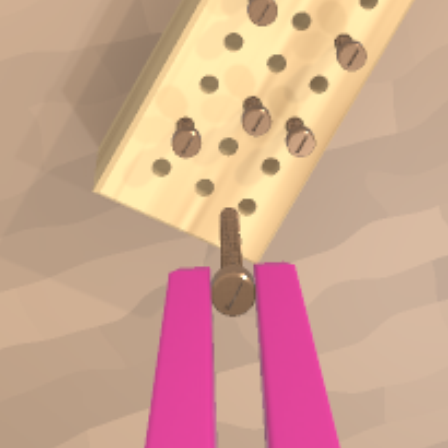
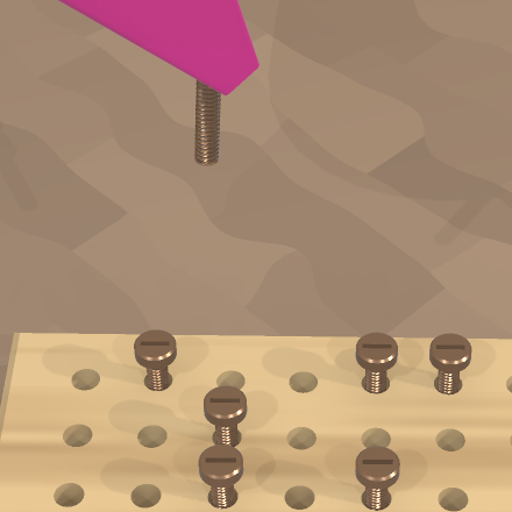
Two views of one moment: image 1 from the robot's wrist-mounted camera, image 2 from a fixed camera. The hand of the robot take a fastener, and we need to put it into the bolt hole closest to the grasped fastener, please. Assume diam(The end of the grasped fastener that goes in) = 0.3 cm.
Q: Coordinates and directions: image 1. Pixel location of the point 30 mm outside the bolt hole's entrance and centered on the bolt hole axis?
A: (222, 164)

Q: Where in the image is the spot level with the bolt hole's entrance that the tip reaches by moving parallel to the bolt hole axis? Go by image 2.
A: (219, 386)

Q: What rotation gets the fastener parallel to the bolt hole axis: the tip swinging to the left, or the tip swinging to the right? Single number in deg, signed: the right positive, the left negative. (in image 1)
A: -3.1

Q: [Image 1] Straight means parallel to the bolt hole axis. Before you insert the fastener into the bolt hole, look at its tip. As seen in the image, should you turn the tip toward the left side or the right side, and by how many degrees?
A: The left side, 3.1 degrees

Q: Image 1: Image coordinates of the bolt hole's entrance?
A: (209, 84)

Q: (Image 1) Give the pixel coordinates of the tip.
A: (229, 216)

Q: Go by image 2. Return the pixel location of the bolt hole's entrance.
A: (230, 381)

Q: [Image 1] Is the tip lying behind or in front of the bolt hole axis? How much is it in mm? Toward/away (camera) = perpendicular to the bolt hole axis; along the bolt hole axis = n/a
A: 1.8 mm behind

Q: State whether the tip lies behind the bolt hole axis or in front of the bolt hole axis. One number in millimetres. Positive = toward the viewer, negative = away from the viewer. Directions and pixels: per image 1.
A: -1.8

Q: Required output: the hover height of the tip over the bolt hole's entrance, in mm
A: 41.5

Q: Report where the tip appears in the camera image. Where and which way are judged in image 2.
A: (206, 159)

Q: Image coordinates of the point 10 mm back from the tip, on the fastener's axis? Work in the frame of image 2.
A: (208, 90)

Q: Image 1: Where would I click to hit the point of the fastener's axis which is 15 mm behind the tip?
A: (232, 272)

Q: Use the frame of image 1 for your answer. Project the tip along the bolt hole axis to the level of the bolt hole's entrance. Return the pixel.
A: (209, 92)

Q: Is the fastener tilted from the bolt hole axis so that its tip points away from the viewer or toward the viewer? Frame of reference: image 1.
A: Away
